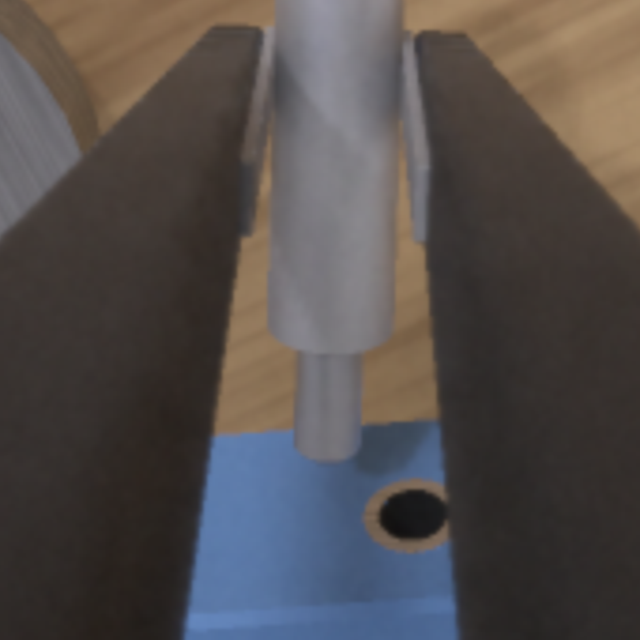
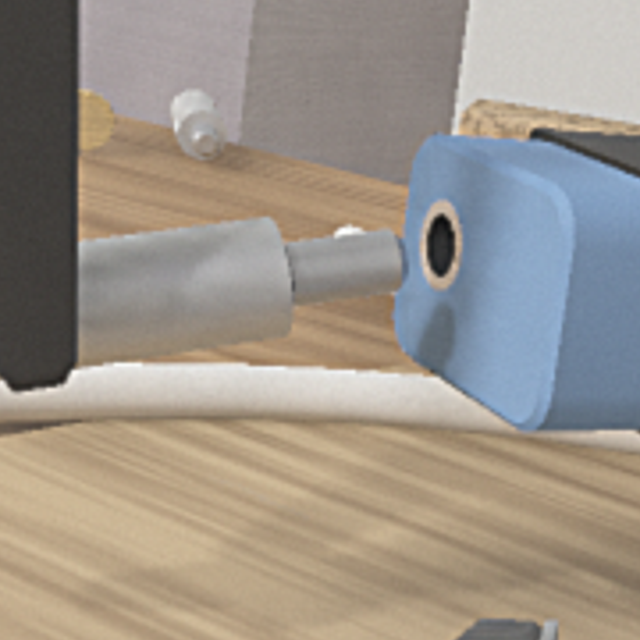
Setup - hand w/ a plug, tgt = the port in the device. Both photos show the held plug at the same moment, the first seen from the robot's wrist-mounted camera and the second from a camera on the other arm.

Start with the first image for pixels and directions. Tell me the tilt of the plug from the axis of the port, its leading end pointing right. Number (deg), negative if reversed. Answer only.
-8
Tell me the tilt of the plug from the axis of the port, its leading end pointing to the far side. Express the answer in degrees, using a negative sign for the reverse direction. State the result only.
-11
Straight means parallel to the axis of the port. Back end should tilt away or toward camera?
toward
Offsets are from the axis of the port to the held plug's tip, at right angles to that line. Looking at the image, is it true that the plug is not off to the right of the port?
Yes
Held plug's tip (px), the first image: [326, 452]
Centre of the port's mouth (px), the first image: [413, 515]
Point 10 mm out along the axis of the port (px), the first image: [403, 416]
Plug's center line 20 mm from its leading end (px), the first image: [333, 218]
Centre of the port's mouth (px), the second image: [441, 245]
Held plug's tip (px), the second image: [401, 259]
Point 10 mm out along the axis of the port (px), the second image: [339, 241]
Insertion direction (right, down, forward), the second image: [0.83, 0.00, 0.56]
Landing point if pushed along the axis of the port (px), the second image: [473, 261]
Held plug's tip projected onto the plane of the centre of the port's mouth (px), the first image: [335, 522]
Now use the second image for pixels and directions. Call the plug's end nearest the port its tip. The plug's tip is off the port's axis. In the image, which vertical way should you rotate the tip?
Down
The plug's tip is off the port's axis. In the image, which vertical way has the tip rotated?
Up
